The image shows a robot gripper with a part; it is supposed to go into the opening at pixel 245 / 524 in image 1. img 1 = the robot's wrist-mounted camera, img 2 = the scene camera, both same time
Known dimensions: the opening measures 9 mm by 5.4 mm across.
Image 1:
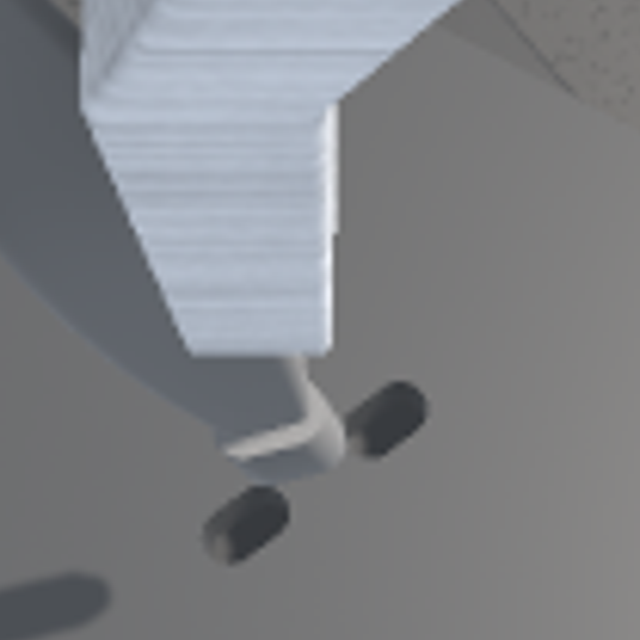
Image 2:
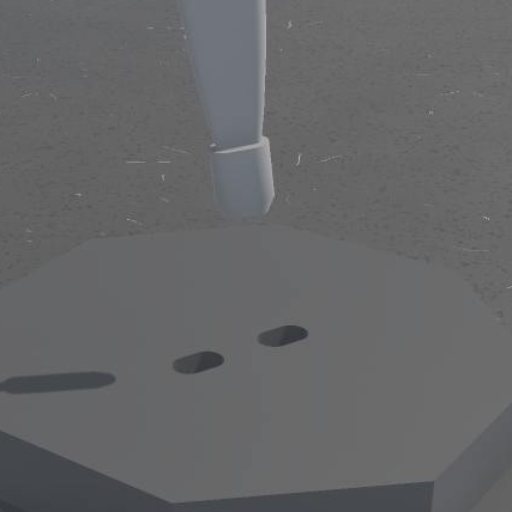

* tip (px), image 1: (298, 455)
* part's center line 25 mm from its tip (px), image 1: (222, 361)
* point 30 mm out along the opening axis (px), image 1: (205, 437)
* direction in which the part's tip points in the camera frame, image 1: [0.11, 0.19, 0.98]
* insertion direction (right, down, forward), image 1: [-0.02, 0.20, 0.98]
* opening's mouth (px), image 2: (197, 362)
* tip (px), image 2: (246, 212)
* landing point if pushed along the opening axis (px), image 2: (242, 366)
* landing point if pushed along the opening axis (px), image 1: (320, 531)

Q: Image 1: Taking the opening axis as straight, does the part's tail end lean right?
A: no

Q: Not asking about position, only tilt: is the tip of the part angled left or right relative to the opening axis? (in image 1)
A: right

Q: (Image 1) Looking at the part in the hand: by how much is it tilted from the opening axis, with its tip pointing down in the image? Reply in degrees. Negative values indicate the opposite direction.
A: -0.4

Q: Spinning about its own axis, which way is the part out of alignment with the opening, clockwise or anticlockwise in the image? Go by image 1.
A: It's out clockwise.

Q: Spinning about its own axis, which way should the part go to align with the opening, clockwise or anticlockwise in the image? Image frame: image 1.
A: It should go anticlockwise.

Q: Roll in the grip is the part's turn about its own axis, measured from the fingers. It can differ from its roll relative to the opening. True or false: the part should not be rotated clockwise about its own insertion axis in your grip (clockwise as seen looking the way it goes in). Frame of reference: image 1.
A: False

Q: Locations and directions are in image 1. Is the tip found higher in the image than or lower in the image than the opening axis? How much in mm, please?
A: 0.6 mm lower
